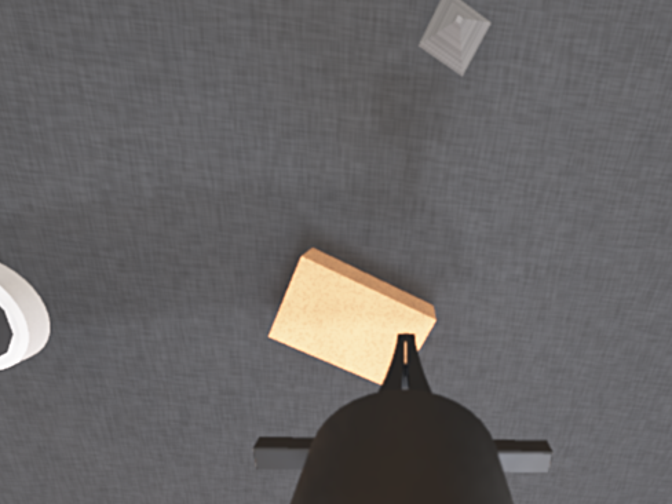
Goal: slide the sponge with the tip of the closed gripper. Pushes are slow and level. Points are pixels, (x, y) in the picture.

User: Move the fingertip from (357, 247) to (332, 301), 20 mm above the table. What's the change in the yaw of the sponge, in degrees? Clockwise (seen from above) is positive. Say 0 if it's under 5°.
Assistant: -22
